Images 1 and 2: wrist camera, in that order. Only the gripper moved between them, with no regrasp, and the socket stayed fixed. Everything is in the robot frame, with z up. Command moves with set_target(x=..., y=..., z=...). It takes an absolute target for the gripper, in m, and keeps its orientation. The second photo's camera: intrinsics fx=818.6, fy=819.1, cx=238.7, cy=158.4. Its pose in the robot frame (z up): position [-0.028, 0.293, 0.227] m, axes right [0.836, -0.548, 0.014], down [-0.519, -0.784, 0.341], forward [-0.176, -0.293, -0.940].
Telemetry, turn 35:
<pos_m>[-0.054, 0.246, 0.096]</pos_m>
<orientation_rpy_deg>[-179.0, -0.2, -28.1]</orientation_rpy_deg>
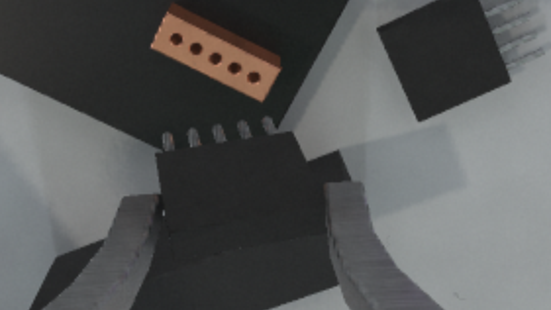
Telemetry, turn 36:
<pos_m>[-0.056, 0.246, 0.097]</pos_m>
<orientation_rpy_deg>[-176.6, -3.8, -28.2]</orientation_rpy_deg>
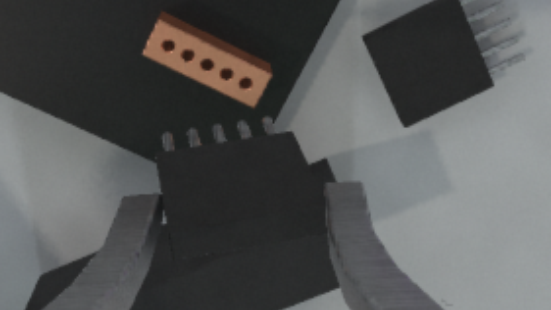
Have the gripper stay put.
set_target(x=-0.056, y=0.246, z=0.097)
